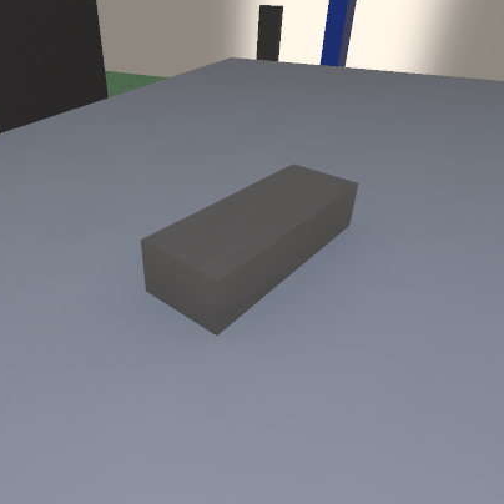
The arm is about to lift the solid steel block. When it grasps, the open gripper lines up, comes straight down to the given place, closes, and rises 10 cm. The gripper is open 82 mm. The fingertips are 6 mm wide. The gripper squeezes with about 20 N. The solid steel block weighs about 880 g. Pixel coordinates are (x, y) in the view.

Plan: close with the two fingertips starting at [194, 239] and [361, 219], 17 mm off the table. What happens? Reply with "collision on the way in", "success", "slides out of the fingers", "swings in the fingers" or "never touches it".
collision on the way in
